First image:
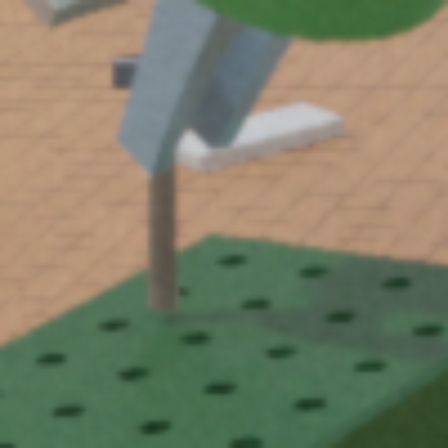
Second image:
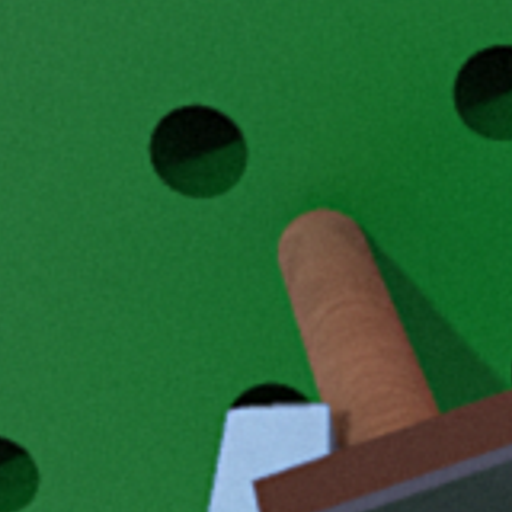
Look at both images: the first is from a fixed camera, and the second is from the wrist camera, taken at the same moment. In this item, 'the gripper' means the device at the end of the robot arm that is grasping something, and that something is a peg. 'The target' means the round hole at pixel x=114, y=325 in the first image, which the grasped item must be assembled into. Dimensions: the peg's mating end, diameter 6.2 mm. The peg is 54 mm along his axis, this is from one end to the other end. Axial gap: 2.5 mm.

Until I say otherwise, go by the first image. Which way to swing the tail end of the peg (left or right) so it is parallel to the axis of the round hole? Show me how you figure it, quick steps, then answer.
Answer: Tip at (163, 308)
20 mm back along its center line: (162, 214)
If it were straight, that would be at (153, 218)
The difference has a component of 9.6 px right
At about 4.79 px/mm, that's 9.6 / 4.79 = 2.0 mm
Its tail end leans asin(2.0 / 20) = 6° that way, so its tip points left
=> Left

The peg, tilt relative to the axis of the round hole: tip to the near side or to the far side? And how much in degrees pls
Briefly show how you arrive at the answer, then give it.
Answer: If it were straight, the peg would be seen about 70° from end-on
It's seen about 79° from end-on
Its tail end leans 79 - 70 = 9° to the far side, so its tip points to the near side
=> Near side, 9°

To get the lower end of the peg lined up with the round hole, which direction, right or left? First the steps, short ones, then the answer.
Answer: Tip at (163, 308), round hole at (114, 325)
Gap along the axis ≈ 2.5 mm
Pushed straight in, it lands at (164, 318)
Its miss has a component of 50.3 px right
Scale that way ≈ 4.74 px/mm
Offset = 50.3 / 4.74 = 10.6 mm
=> Left
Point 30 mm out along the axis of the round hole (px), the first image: (98, 190)
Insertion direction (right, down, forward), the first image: [0.13, 0.95, 0.29]
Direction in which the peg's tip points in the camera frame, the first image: [0.03, 0.99, 0.15]
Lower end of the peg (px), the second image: (322, 252)
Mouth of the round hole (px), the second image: (198, 152)
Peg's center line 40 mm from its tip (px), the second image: (411, 494)
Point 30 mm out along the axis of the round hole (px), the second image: (145, 329)
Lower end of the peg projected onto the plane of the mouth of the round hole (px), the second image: (324, 239)

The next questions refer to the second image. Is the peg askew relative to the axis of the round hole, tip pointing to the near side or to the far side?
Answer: Far side

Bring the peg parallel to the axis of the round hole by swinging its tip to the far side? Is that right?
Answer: No

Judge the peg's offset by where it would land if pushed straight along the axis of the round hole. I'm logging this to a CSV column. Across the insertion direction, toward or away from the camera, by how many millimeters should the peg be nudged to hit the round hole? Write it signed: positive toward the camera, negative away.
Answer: 4.2
